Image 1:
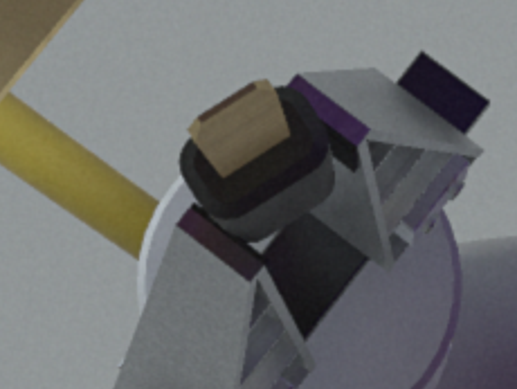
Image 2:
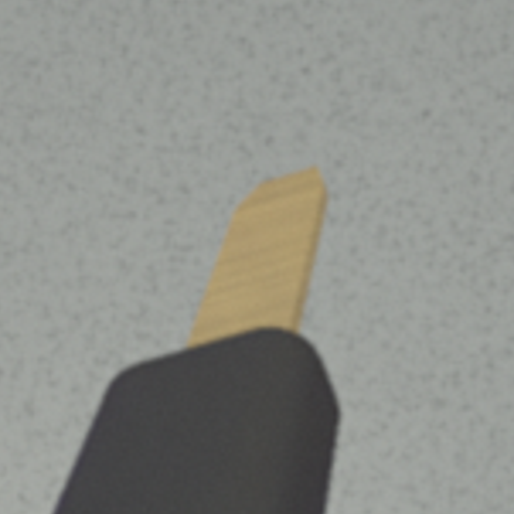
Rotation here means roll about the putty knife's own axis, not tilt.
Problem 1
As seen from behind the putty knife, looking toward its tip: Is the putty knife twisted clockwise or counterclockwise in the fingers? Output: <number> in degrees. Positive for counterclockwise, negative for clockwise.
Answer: 20

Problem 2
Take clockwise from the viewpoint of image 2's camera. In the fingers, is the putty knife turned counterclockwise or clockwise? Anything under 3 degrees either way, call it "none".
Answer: counterclockwise

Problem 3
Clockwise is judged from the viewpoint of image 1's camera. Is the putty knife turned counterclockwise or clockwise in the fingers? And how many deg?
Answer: clockwise, 20 degrees
